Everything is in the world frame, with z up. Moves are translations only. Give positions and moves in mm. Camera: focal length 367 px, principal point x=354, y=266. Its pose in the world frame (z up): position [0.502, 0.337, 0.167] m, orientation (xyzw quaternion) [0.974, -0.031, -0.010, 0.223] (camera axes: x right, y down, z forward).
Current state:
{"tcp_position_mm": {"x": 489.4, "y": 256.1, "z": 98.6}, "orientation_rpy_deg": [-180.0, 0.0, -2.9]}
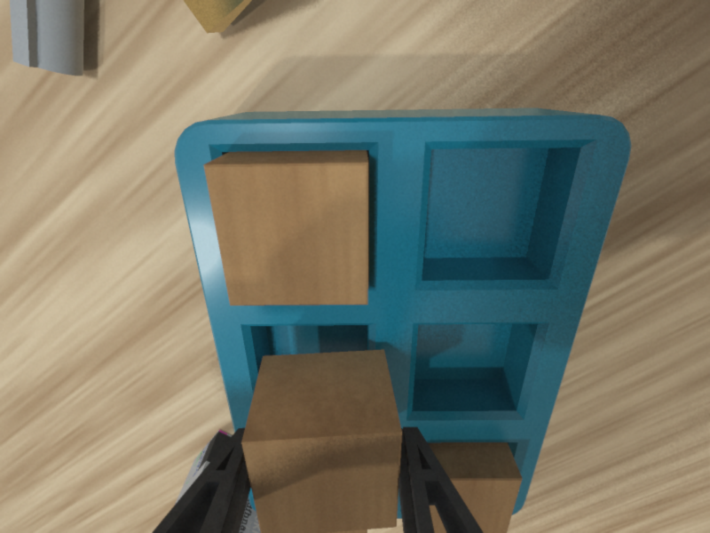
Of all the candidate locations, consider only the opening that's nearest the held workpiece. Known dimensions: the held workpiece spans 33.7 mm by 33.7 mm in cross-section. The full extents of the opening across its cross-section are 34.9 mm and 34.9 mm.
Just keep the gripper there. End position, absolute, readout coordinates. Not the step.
{"x": 489.4, "y": 256.1, "z": 98.6}
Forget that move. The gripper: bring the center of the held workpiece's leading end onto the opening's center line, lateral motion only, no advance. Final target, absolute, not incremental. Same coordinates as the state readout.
{"x": 484.8, "y": 259.4, "z": 98.6}
